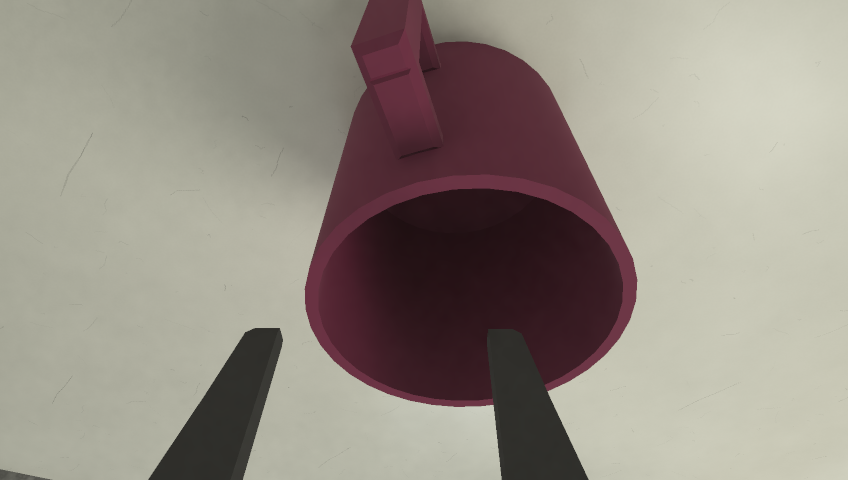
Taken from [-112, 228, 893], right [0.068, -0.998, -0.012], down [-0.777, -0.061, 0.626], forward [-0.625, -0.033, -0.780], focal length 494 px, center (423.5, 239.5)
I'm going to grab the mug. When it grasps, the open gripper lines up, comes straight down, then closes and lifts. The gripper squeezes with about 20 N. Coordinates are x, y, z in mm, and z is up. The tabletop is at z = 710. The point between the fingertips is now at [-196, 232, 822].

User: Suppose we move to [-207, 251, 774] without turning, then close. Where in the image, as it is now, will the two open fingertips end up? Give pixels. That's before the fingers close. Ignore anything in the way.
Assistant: [258, 233] and [404, 233]

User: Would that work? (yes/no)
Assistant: yes

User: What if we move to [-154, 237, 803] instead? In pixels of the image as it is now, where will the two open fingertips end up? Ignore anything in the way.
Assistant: [252, 116] and [482, 116]

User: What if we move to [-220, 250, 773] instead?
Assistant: [268, 262] and [407, 263]
